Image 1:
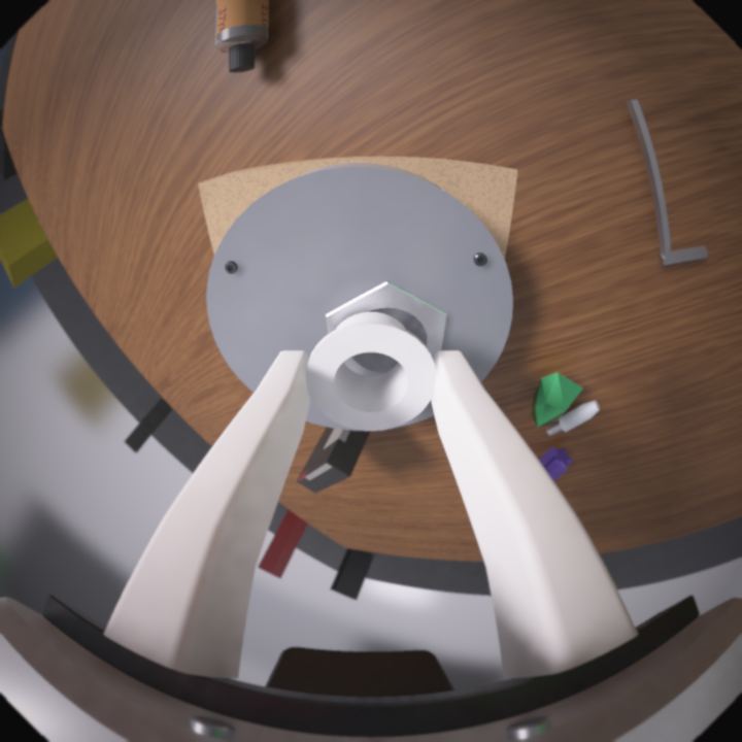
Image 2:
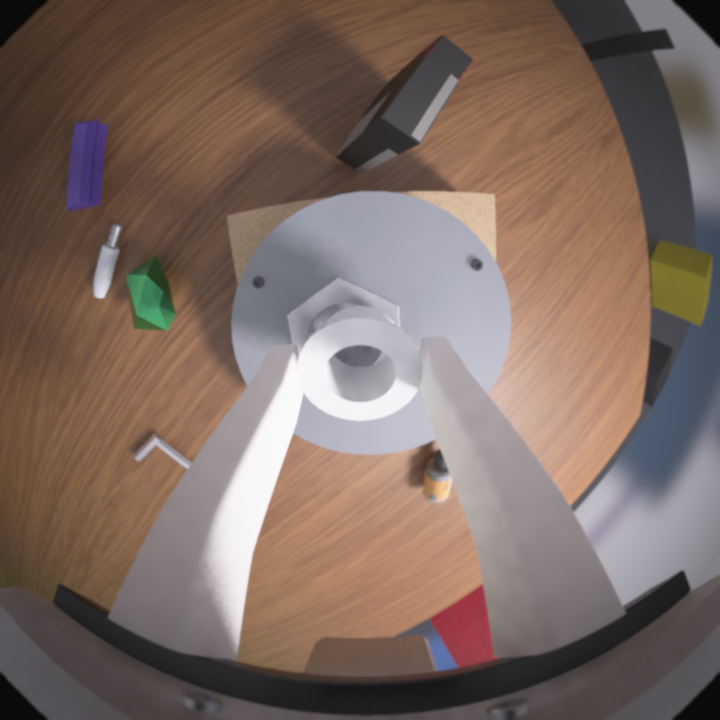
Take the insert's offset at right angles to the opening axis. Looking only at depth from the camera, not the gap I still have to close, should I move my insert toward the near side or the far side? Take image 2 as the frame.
Toward the far side.
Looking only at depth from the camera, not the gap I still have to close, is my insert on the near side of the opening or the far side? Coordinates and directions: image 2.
It's on the near side.
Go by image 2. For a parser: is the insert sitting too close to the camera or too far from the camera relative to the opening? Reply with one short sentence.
It is too close to the camera.
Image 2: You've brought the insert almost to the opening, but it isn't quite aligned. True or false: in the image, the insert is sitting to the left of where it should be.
False
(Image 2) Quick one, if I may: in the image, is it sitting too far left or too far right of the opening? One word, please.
right
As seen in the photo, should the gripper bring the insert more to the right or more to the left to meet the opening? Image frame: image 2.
It should bring it more to the left.
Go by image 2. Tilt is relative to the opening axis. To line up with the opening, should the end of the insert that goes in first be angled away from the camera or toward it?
away
